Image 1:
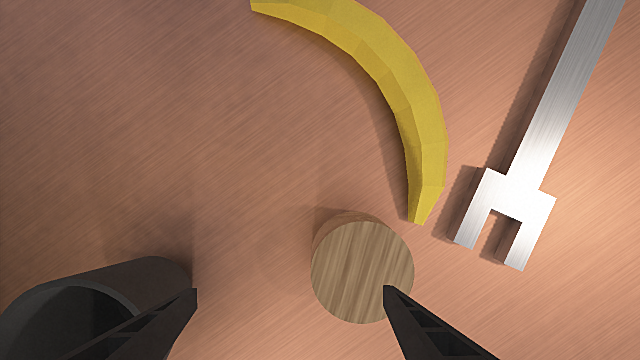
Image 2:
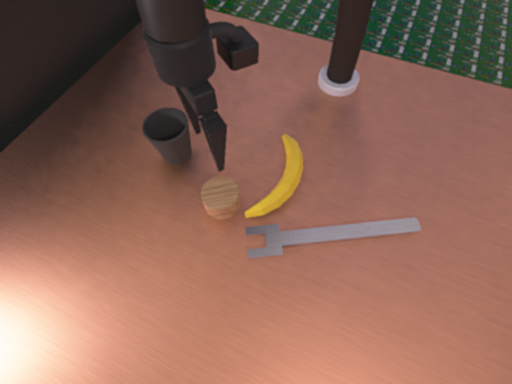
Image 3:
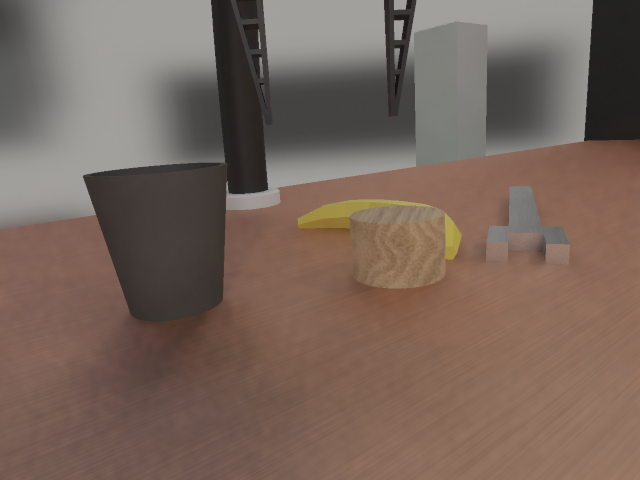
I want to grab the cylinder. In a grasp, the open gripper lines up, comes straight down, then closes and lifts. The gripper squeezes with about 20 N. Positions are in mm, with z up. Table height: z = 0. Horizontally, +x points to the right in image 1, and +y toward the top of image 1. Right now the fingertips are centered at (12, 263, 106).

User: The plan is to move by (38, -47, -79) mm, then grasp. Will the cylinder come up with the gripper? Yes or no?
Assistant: No
